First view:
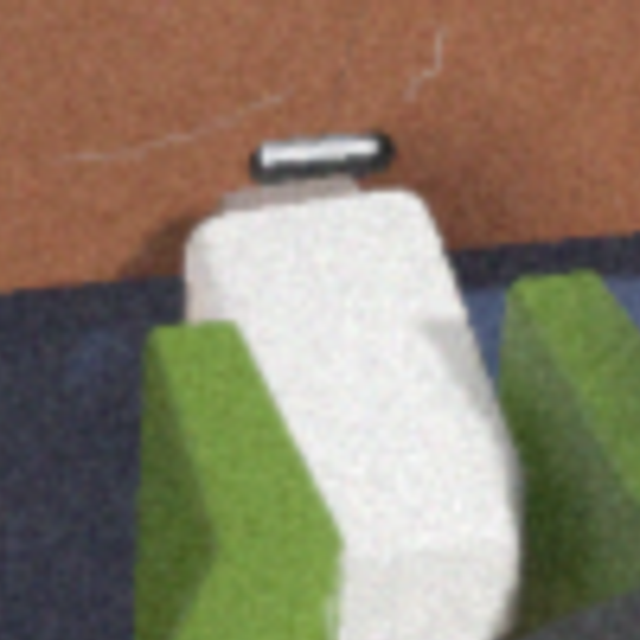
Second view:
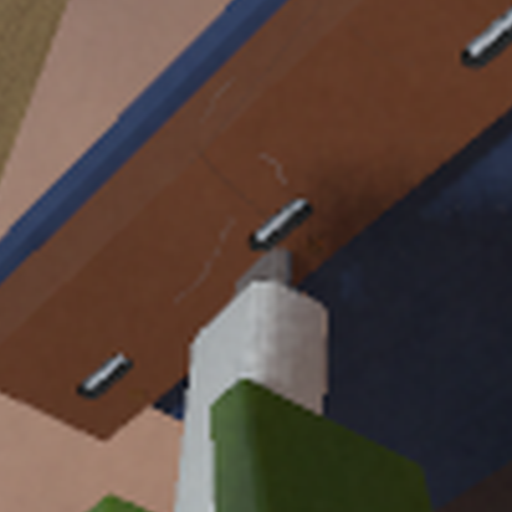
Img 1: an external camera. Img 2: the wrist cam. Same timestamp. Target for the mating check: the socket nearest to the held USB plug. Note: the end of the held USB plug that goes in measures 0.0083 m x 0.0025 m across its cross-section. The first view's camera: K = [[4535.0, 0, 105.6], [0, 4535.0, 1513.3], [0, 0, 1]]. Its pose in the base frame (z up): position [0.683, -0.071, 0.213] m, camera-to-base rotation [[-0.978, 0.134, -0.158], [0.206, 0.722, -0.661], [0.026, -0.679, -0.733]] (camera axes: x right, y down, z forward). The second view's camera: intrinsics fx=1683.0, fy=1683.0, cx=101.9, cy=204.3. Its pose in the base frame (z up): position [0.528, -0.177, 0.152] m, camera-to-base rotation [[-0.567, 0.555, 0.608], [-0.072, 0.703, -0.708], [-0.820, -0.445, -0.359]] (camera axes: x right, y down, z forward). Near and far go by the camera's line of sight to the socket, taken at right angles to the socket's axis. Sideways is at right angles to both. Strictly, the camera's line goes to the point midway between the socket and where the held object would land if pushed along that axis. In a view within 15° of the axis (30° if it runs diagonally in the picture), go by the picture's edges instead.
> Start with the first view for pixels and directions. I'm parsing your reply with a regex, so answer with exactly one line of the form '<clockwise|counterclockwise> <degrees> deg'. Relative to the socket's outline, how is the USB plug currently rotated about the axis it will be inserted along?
counterclockwise 6 deg
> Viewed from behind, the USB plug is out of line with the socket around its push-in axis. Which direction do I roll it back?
Clockwise
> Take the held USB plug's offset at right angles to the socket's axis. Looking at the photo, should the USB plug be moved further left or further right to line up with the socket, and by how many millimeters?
Further right, 3 mm
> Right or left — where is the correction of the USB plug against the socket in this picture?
Right
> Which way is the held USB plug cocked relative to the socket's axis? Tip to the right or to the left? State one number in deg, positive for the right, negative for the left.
3
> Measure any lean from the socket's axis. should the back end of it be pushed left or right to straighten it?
right
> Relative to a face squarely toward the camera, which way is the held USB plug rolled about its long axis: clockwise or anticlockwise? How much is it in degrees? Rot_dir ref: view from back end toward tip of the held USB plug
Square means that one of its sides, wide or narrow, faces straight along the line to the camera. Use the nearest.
Clockwise, 13°
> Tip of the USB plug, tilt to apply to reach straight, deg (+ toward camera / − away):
2°
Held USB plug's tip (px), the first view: (285, 201)
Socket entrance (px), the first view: (322, 158)
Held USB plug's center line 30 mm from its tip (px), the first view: (384, 502)
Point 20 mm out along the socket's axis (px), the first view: (410, 353)
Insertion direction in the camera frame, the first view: [-0.21, -0.72, 0.66]
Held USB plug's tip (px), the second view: (263, 269)
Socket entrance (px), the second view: (280, 226)
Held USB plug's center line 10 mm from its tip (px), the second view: (257, 349)
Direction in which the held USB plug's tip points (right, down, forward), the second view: [0.12, -0.73, 0.67]
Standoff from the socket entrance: 4 mm
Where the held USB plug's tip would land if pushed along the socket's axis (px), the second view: (263, 243)
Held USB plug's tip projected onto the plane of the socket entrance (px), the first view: (271, 168)
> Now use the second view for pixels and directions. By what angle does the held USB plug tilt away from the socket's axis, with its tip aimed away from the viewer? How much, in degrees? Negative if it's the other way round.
-2
